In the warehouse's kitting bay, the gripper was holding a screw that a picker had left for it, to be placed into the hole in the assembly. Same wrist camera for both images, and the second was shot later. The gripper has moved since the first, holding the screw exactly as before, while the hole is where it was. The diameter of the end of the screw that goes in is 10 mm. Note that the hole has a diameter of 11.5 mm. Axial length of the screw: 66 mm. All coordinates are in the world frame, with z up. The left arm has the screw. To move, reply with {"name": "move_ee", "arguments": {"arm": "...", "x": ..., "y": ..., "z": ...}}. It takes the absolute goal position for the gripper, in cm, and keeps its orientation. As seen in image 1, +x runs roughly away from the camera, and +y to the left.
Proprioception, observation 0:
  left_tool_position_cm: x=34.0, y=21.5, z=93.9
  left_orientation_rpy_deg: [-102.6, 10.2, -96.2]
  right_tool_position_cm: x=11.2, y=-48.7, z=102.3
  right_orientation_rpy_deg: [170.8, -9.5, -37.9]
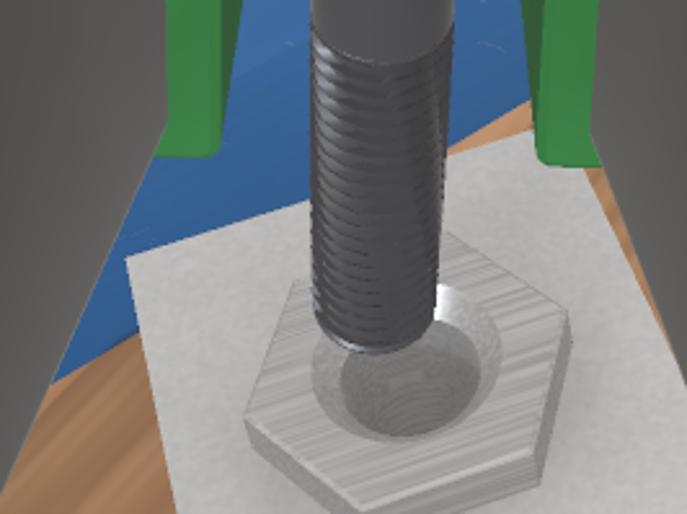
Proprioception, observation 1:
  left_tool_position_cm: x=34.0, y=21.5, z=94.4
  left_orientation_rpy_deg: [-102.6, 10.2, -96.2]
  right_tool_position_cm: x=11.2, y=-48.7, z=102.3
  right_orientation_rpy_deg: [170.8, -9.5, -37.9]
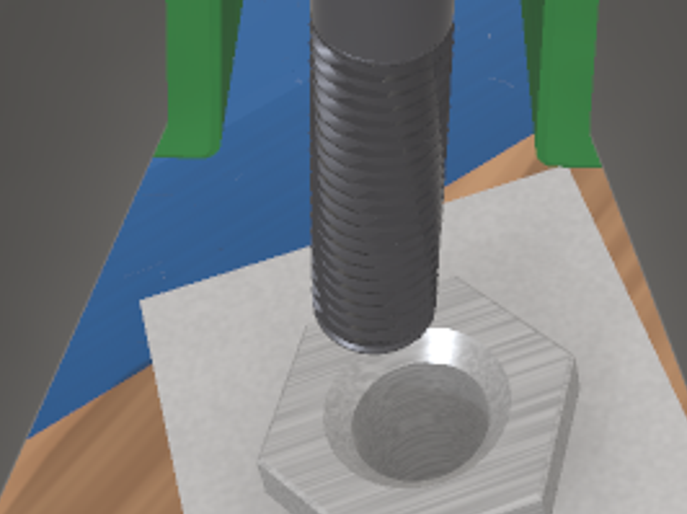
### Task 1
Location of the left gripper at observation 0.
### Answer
x=34.0, y=21.5, z=93.9
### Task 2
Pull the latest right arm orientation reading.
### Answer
[170.8, -9.5, -37.9]
